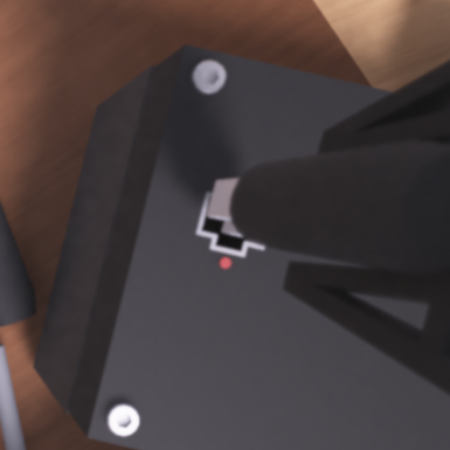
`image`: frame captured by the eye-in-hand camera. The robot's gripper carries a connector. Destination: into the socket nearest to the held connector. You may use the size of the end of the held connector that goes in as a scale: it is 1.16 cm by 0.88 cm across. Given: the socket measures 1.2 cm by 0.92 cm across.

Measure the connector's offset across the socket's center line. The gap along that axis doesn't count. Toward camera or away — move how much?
3 mm away from the camera.
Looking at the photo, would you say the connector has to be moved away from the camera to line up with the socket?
Yes
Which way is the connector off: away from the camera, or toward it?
toward
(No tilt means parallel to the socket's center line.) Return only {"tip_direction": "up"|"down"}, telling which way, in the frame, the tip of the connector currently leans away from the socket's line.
{"tip_direction": "up"}
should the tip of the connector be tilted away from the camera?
no
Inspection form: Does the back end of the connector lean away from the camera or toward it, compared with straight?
The back end leans 7° toward the camera.
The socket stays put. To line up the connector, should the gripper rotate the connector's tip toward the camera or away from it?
Rotate the tip 7° toward the camera.
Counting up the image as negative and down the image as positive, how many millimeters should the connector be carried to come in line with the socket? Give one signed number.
+3 mm
